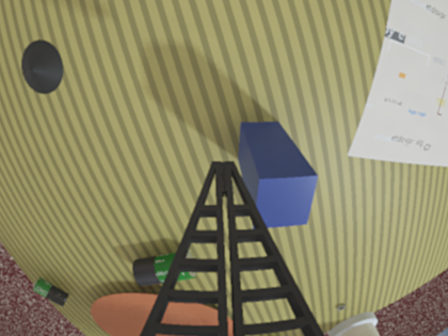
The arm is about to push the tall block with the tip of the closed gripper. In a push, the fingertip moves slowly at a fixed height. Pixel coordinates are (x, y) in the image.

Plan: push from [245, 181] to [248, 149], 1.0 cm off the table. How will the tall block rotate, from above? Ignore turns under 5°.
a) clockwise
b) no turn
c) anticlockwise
a
